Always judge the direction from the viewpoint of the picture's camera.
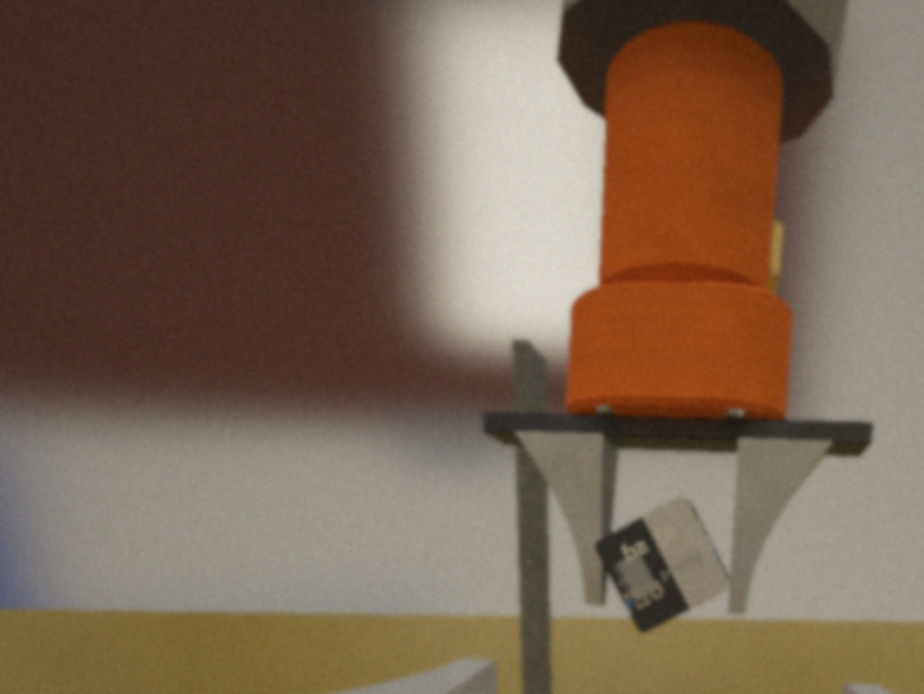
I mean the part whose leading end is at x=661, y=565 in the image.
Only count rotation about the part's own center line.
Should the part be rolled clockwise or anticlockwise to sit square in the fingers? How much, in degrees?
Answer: 31° clockwise
